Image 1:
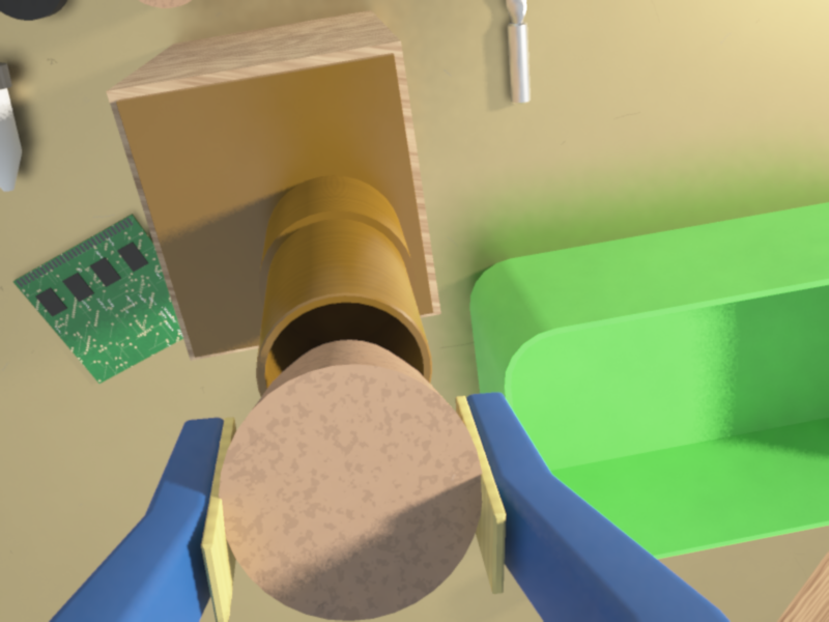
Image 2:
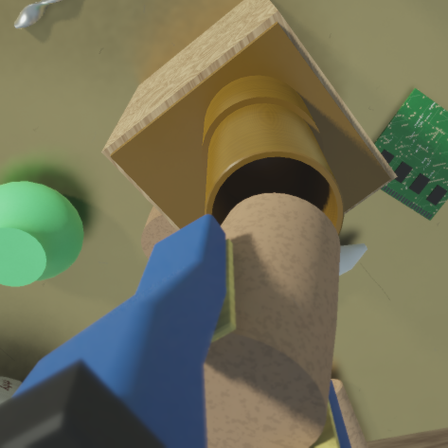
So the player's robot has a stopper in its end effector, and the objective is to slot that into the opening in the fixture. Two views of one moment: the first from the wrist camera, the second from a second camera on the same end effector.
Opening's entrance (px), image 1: (345, 374)
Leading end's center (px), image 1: (348, 414)
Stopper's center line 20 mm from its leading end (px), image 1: (350, 443)
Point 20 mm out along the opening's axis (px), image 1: (350, 430)
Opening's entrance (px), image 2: (275, 216)
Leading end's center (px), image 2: (280, 244)
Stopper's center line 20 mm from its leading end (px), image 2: (261, 303)
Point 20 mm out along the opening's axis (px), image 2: (283, 254)
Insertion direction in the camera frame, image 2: [-0.12, -0.42, 0.90]
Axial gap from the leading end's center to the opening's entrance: 14.9 mm
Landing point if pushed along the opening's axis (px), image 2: (275, 216)
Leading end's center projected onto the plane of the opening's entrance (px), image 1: (345, 374)
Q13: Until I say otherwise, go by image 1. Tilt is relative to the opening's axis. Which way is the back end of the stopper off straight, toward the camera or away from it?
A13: Toward the camera, by 19°.
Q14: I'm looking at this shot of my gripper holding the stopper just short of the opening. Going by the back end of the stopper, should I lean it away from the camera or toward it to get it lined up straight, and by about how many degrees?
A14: Away from the camera, 19°
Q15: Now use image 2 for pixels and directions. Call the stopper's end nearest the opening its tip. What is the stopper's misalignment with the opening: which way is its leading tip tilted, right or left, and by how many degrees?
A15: Right, 18 degrees
